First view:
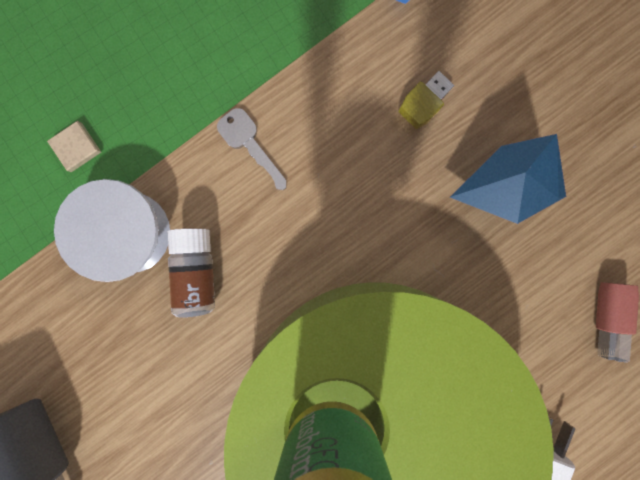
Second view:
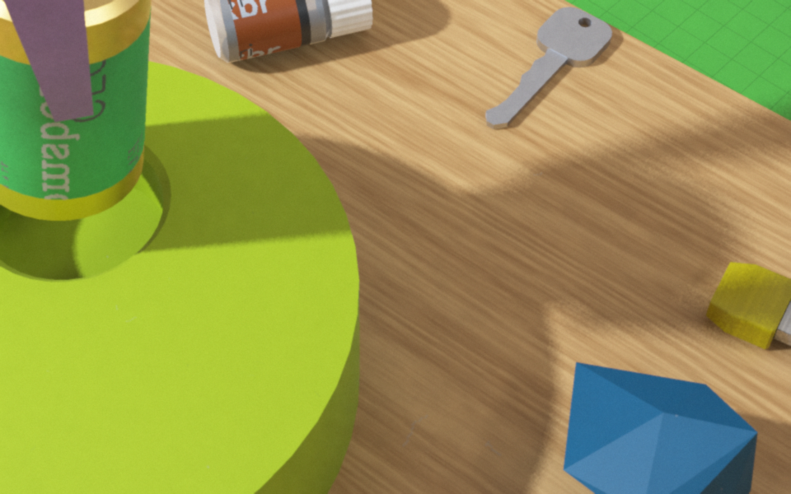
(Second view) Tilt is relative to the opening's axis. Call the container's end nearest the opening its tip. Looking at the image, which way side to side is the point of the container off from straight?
Left

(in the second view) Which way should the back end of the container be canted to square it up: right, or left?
It should be canted left.

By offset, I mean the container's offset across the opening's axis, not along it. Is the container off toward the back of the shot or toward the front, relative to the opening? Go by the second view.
Toward the back
